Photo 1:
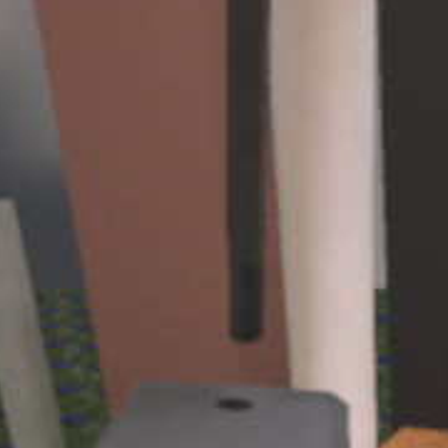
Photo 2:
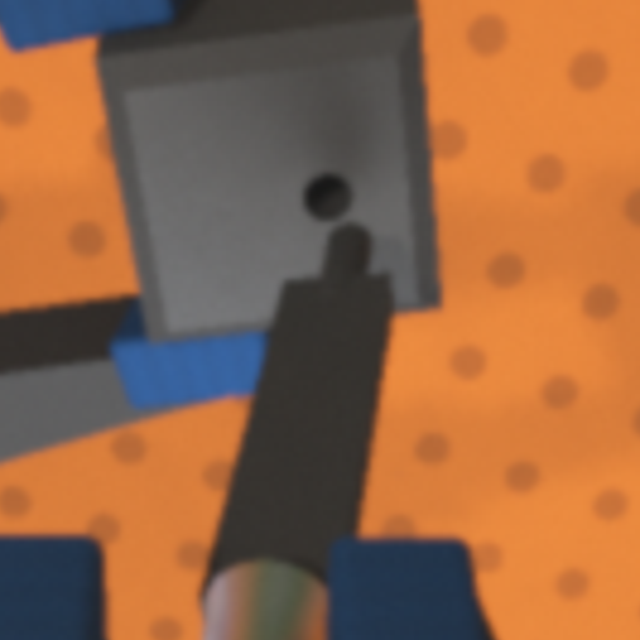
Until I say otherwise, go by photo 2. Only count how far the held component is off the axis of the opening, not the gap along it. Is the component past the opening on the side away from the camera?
Yes

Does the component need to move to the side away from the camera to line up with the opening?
No

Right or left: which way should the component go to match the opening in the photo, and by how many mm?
Left, 1.6 mm

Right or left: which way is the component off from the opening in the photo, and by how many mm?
Right, 1.6 mm

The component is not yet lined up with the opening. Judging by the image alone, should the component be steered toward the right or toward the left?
Toward the left

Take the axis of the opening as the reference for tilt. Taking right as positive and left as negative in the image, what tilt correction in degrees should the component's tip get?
-7.2°
